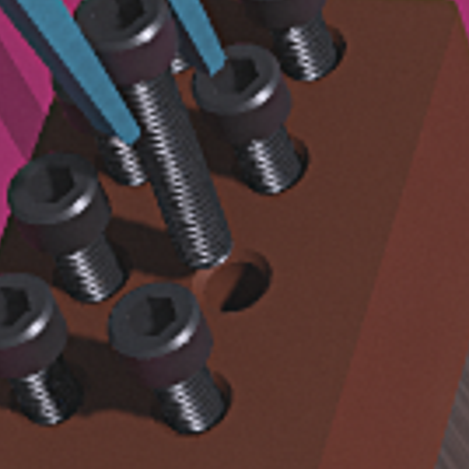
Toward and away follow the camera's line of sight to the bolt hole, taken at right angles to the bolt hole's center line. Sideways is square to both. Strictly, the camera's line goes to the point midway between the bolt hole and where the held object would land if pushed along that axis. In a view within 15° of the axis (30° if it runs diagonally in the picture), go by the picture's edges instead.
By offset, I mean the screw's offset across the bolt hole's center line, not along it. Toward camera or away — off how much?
3.6 mm away from the camera.
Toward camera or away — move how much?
3.6 mm toward the camera.
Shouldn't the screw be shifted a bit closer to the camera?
Yes
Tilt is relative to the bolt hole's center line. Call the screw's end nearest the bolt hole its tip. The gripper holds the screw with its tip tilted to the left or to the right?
The tip is tilted to the left.
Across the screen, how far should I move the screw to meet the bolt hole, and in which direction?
1.5 mm to the right
